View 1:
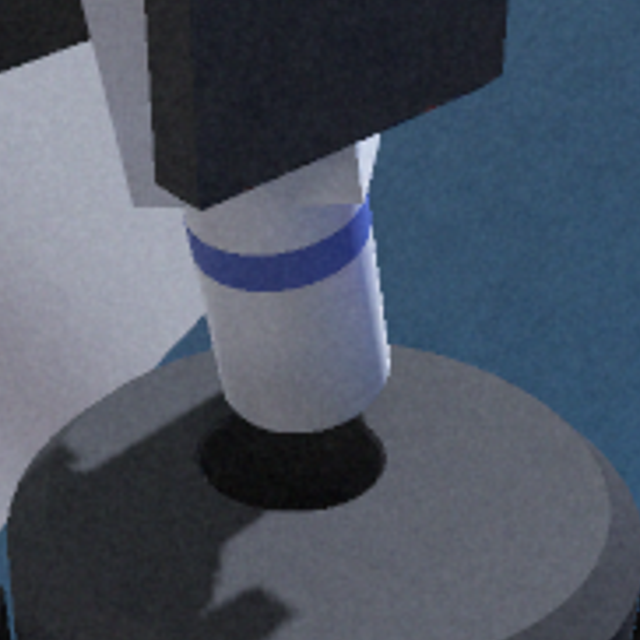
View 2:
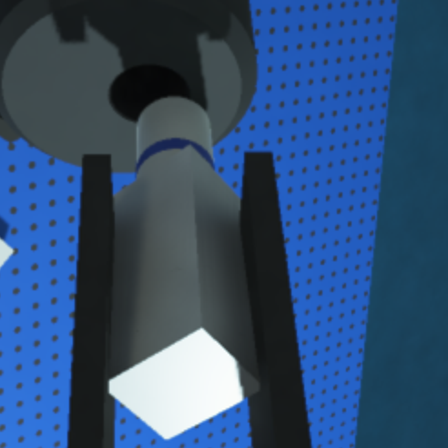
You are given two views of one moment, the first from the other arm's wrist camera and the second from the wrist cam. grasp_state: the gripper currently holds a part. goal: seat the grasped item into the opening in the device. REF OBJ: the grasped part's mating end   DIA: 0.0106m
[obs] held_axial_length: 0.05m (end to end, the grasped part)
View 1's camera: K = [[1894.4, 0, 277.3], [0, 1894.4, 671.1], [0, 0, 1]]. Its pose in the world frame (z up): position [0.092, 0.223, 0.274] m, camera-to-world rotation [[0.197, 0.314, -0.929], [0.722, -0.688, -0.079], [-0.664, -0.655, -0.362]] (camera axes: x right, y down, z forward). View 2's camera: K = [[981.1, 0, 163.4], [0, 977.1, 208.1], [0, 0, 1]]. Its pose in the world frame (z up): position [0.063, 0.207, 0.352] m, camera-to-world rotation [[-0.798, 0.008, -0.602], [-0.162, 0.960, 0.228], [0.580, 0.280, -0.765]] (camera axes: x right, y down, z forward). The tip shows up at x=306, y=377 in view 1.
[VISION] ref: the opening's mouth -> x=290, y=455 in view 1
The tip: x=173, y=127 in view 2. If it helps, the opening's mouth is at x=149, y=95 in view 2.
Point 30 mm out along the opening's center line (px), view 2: x=151, y=264
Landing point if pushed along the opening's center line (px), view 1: x=305, y=406
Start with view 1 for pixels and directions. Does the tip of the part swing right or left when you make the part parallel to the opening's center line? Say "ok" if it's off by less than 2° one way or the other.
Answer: Left
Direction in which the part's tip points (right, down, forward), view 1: [0.15, 0.63, 0.76]
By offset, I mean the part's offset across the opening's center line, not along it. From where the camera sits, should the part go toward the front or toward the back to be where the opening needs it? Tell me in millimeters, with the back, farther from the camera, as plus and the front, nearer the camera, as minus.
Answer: -5 mm
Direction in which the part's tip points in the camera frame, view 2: [-0.01, -0.60, 0.80]
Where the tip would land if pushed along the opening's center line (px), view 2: x=173, y=116
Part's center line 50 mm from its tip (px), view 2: x=183, y=385
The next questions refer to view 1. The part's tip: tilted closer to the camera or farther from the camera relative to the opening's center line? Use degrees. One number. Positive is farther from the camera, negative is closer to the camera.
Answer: 9
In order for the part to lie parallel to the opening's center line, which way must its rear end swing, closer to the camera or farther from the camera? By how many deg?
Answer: Farther, 9°
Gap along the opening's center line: 2 mm
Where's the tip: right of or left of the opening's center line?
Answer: Right
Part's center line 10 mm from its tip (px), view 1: x=283, y=249
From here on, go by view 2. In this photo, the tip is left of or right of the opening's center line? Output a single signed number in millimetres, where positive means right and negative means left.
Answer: 3
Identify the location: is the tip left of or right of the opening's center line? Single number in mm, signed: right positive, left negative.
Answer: 3
